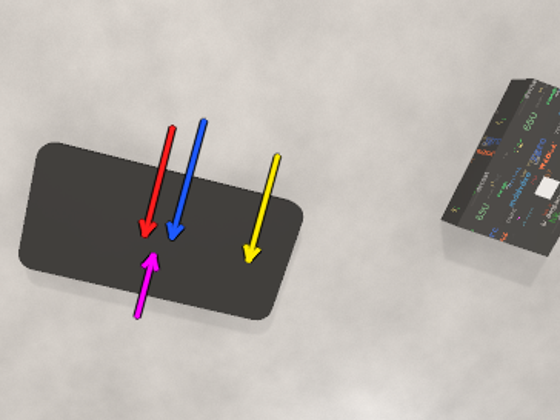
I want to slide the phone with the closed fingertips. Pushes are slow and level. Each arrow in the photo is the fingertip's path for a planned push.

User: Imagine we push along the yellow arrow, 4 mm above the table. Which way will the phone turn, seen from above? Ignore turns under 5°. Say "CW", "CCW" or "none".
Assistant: CW
